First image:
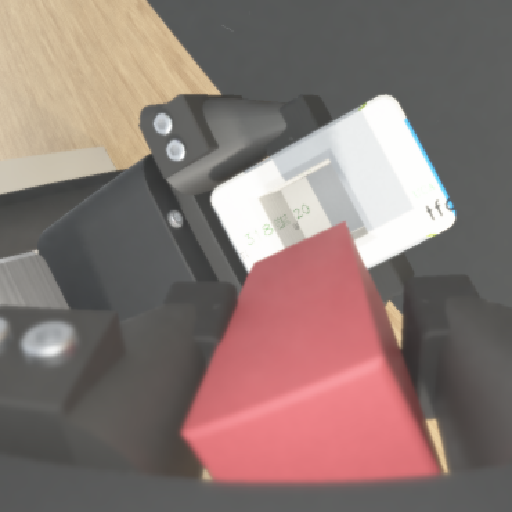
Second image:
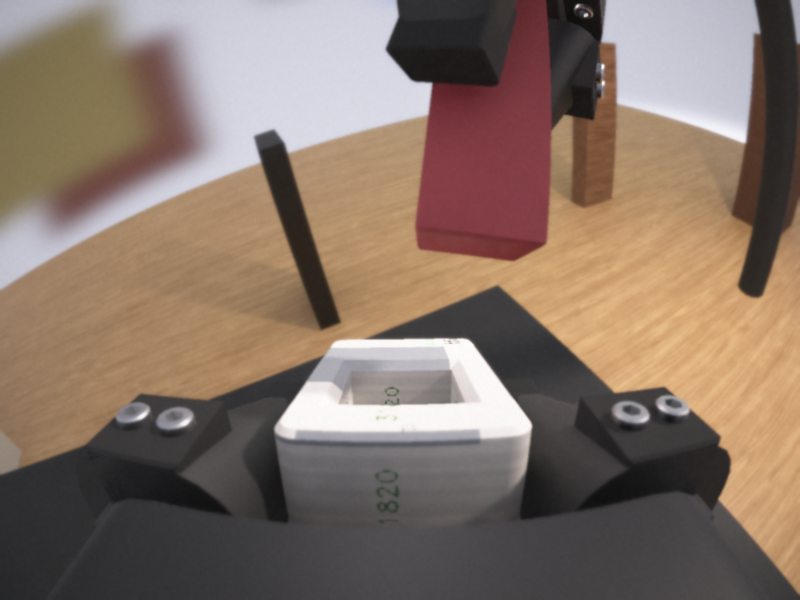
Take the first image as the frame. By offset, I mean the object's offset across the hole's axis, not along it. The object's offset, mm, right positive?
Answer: 6.7 mm

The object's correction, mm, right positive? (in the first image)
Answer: -6.7 mm

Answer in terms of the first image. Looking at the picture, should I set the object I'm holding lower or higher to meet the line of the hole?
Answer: higher

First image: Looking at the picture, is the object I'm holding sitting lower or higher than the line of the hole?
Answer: lower

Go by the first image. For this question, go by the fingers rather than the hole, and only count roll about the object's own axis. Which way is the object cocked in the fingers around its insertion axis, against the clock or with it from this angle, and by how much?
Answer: Against the clock, 24°

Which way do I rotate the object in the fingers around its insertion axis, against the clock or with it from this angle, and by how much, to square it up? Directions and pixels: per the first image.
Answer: With the clock, 24°

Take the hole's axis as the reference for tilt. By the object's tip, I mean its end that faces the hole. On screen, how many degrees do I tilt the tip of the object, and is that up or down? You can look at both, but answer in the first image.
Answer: 3°, down

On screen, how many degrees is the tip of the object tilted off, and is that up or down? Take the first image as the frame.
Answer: 3°, up

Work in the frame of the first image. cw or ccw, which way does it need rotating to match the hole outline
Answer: ccw

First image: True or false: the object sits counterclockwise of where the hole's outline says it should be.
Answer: False.

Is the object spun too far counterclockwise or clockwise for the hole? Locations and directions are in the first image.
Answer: Clockwise

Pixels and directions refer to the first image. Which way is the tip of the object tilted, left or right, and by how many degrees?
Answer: Left, 11 degrees

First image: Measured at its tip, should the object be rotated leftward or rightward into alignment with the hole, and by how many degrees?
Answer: Rightward, 11°

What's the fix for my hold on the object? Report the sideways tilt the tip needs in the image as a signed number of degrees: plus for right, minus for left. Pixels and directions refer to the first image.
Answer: 11°
